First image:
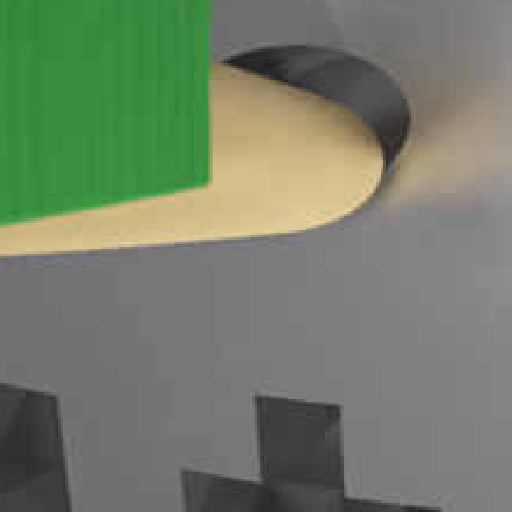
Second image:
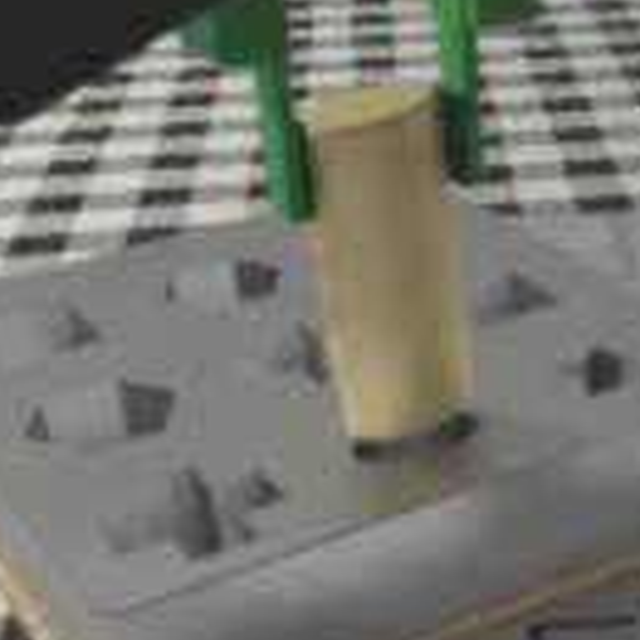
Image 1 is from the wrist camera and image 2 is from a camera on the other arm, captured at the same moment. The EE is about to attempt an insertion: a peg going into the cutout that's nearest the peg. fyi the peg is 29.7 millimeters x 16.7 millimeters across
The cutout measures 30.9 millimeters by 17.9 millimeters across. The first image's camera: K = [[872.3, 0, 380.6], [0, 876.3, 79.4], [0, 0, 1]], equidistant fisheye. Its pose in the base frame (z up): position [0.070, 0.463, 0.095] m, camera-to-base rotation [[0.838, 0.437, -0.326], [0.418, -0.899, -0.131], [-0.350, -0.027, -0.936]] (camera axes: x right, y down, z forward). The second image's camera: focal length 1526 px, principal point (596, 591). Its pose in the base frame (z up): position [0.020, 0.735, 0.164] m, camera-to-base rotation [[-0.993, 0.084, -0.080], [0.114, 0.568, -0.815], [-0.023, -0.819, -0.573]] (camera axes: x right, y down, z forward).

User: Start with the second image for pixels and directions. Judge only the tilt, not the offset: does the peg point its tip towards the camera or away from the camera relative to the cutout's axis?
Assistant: Away
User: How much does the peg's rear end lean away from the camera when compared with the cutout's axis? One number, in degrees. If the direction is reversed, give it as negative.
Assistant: -7.3
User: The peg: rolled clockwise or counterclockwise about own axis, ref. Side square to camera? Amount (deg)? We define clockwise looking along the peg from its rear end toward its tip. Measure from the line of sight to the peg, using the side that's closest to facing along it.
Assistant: 22.6° counterclockwise
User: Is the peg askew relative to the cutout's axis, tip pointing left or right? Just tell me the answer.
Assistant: Right
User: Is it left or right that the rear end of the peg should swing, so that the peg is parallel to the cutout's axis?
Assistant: Right
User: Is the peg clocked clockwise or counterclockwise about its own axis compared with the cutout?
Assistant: Clockwise
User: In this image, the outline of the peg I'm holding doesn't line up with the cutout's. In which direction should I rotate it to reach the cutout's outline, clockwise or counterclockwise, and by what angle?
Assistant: Counterclockwise, 2.2°.
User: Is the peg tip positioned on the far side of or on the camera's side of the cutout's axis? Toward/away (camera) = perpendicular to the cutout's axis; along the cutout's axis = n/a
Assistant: Far side
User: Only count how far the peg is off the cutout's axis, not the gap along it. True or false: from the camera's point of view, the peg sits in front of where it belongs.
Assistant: False
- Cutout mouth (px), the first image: (286, 121)
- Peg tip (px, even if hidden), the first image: (261, 159)
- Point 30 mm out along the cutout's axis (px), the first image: (132, 126)
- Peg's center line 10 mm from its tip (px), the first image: (223, 155)
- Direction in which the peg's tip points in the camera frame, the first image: [0.26, 0.13, 0.96]
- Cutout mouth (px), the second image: (416, 435)
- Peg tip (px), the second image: (412, 412)
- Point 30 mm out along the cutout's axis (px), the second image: (403, 309)
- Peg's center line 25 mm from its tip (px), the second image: (397, 315)
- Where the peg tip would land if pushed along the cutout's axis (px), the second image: (413, 426)
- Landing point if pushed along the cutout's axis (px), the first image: (274, 157)
